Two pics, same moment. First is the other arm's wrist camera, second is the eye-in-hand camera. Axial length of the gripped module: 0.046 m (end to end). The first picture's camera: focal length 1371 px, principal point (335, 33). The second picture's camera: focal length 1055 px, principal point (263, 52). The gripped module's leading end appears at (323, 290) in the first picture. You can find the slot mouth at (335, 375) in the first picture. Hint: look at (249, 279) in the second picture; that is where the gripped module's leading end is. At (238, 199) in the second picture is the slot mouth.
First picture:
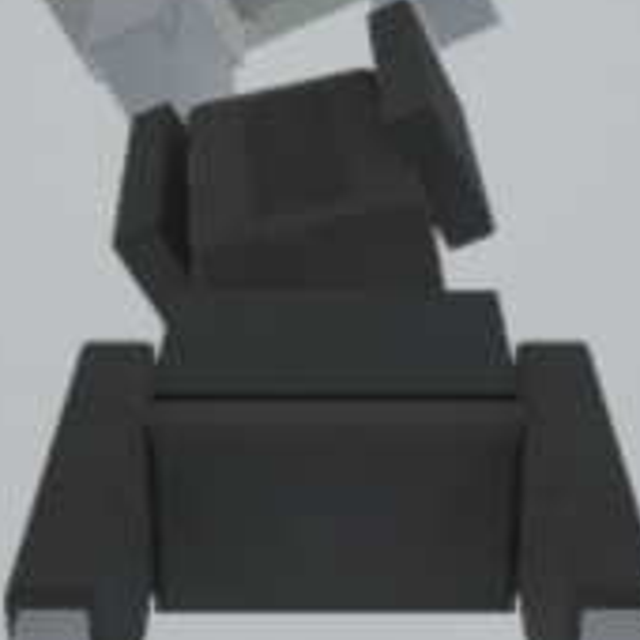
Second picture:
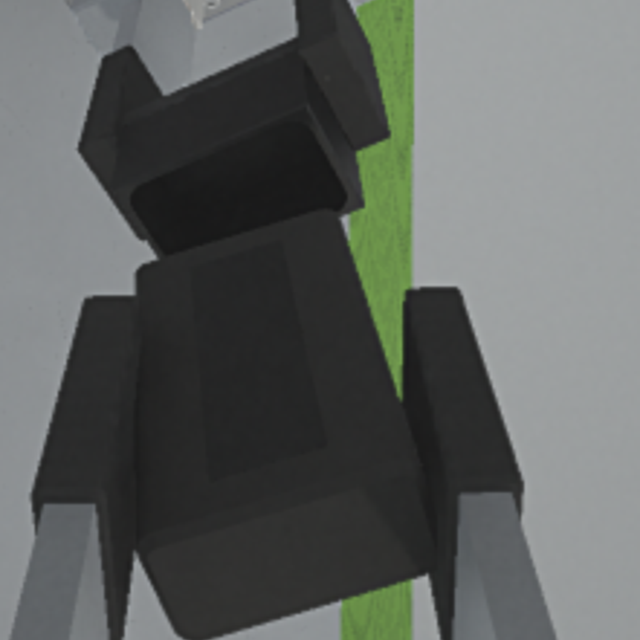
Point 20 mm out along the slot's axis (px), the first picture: (335, 278)
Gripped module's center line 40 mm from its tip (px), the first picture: (294, 149)
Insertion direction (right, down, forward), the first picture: [0.00, 0.35, -0.94]
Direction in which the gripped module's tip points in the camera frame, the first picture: [0.11, 0.34, -0.93]
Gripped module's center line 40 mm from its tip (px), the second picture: (288, 513)
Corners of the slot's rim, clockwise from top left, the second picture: (121, 192), (303, 114), (354, 205), (179, 277)
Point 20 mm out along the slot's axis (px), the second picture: (237, 284)
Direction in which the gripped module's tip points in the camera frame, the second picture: [-0.11, -0.41, 0.90]
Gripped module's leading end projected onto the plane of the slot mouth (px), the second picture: (249, 200)
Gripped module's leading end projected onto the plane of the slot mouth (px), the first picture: (321, 382)
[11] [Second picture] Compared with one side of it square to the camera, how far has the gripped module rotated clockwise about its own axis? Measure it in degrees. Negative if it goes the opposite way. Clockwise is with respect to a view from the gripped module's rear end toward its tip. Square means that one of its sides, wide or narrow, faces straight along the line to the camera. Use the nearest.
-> -8
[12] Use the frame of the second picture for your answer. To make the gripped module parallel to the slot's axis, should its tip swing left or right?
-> Right
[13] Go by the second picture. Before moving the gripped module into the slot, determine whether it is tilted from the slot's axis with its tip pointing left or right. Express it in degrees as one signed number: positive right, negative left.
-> -6
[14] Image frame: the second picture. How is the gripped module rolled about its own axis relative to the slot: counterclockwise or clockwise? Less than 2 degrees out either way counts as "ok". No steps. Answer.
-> Clockwise
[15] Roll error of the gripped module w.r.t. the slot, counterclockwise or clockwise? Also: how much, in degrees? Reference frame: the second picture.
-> Clockwise, 11 degrees
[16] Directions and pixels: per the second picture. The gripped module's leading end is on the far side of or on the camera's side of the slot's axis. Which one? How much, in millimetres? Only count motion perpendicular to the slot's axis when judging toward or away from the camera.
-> 0 mm
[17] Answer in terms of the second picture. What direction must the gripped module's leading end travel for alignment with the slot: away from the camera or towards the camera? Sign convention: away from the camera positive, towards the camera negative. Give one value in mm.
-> 0
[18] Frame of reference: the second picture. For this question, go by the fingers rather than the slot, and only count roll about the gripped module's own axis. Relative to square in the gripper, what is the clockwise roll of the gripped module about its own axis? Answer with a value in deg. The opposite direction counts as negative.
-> -14
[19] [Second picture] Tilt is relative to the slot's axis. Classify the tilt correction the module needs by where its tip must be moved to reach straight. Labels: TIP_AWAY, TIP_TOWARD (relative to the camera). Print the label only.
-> TIP_TOWARD
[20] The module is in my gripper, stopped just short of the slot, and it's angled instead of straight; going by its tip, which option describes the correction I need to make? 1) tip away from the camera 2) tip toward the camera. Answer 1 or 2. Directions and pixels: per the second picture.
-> 2
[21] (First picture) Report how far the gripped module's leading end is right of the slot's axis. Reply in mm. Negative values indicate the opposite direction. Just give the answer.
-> -1
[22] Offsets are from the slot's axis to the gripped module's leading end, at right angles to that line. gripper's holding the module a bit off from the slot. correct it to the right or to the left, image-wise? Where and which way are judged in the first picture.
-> to the right
